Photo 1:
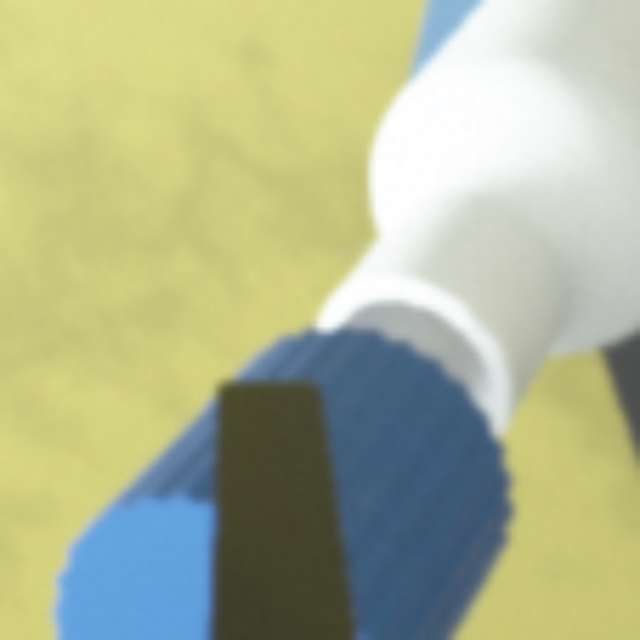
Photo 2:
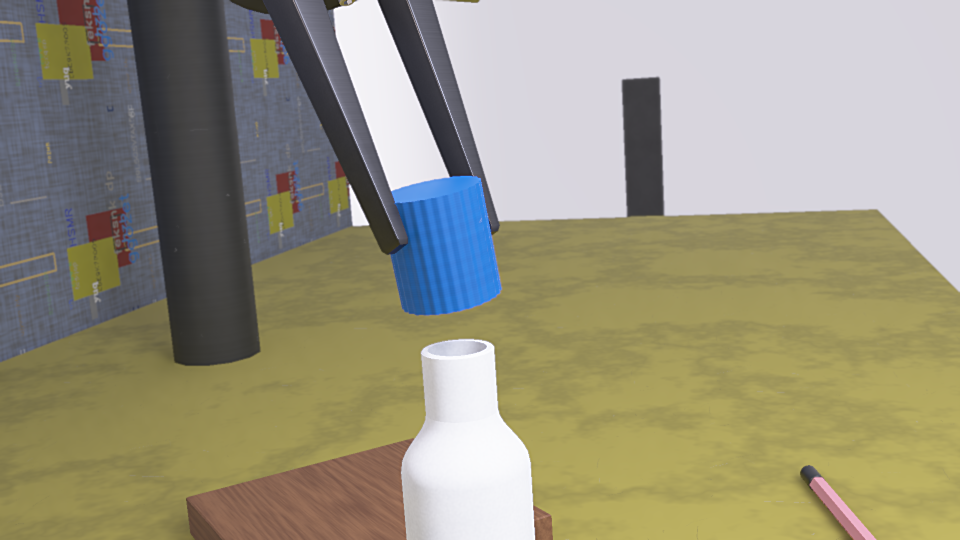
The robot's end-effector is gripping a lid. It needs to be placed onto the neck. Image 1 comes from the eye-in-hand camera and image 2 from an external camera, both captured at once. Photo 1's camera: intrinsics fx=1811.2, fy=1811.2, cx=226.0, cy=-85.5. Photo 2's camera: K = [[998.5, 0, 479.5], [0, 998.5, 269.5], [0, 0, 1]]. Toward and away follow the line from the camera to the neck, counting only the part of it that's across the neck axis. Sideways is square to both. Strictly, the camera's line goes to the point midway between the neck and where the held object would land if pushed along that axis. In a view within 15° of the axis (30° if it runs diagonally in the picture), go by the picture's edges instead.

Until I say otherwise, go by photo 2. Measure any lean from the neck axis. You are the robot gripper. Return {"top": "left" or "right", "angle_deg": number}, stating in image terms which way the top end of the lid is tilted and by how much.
{"top": "left", "angle_deg": 7.1}
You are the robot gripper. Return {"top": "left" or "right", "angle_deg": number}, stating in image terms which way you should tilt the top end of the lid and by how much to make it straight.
{"top": "right", "angle_deg": 7.1}
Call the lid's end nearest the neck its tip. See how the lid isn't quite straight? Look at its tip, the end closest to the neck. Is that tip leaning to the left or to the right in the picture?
Right
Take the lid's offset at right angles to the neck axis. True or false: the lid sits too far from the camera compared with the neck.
True
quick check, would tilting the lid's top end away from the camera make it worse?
no
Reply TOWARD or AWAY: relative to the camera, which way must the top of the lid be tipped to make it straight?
AWAY
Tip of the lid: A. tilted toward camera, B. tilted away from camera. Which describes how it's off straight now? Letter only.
B
